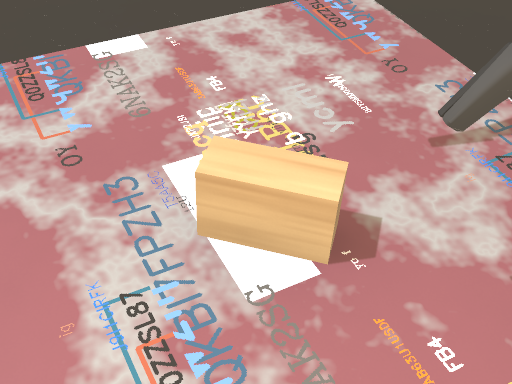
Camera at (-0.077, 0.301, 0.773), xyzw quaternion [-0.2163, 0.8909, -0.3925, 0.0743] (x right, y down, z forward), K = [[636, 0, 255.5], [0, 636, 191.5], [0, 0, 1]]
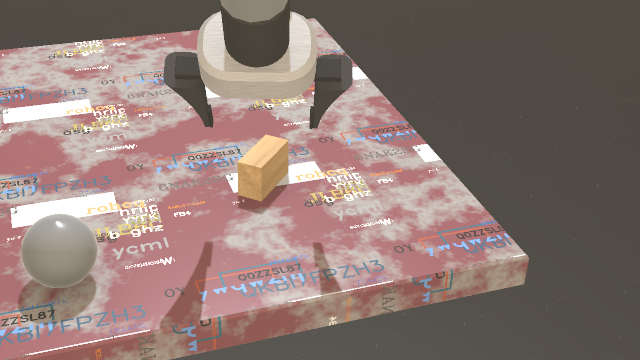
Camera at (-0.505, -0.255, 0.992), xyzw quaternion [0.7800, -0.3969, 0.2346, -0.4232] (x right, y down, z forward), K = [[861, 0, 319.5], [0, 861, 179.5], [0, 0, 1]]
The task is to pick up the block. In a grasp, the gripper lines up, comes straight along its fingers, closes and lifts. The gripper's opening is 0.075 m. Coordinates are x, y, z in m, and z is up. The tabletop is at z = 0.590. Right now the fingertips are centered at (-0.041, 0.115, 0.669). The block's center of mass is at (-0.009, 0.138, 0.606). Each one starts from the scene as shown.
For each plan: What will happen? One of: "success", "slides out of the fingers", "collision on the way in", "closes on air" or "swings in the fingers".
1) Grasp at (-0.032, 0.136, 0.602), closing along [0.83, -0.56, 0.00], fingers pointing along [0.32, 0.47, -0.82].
slides out of the fingers
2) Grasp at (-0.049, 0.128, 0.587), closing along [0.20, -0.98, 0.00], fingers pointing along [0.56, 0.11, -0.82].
collision on the way in
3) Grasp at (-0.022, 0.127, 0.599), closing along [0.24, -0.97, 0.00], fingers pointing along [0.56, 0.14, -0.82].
success
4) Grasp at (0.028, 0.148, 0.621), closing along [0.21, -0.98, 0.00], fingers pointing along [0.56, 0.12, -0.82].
closes on air
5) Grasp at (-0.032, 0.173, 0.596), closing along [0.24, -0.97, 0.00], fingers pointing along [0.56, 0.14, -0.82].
collision on the way in
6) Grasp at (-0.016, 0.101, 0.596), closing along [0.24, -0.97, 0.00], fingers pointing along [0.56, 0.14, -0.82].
collision on the way in
